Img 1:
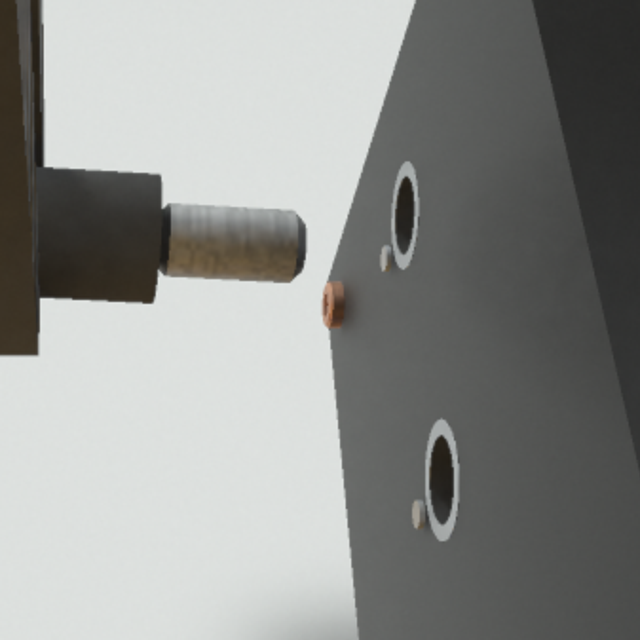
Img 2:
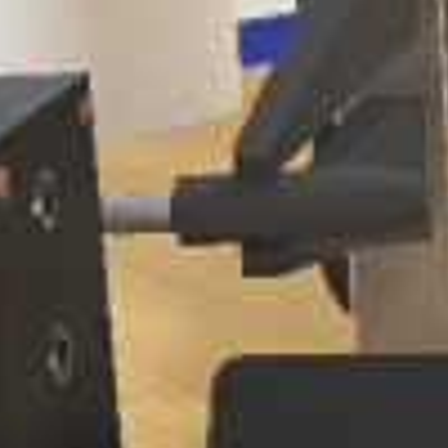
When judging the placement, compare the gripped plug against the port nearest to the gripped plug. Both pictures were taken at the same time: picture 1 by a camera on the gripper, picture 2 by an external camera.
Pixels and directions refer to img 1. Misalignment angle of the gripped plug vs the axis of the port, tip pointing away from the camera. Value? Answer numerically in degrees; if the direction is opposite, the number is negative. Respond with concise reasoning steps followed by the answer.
If it were straight, the gripped plug would be seen about 80° from end-on
It's seen about 79° from end-on
Its rear end leans 80 - 79 = 1° toward the camera, so its tip points away from the camera
Answer: 1
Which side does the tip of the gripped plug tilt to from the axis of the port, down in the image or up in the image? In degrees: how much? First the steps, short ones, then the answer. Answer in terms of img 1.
Tip at (301, 247)
10 mm back along its center line: (169, 239)
If it were straight, that would be at (168, 244)
The difference has a component of 4.5 px up in the image
At about 13.39 px/mm, that's 4.5 / 13.39 = 0.3 mm
Its rear end leans asin(0.3 / 10) = 2° that way, so its tip points down in the image
Answer: 2° down
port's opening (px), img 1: (405, 215)
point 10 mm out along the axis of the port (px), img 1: (273, 212)
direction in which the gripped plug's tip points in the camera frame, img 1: [1.00, 0.05, 0.05]
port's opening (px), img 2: (47, 199)
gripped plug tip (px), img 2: (101, 215)
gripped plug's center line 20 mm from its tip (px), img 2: (245, 207)
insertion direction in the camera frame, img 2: [-0.98, 0.01, 0.21]
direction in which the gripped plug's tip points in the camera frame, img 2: [-0.98, 0.03, 0.18]
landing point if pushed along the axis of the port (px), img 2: (46, 217)
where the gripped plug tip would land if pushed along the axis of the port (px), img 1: (404, 249)
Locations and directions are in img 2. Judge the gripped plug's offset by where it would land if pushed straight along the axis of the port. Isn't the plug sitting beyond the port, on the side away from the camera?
No
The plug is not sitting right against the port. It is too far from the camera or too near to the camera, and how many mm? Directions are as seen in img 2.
Too near to the camera, by 0.8 mm.
